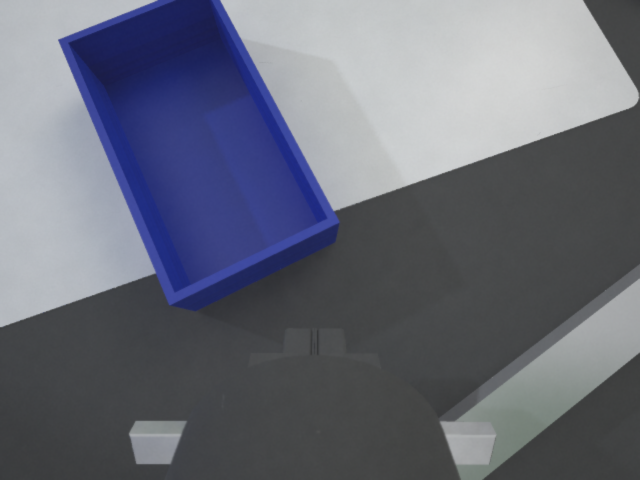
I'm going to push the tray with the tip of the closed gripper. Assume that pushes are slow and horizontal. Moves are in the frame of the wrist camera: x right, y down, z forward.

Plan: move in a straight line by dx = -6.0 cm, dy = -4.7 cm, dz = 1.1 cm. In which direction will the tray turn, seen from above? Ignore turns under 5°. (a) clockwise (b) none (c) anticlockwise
a

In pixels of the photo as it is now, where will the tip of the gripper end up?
[184, 230]
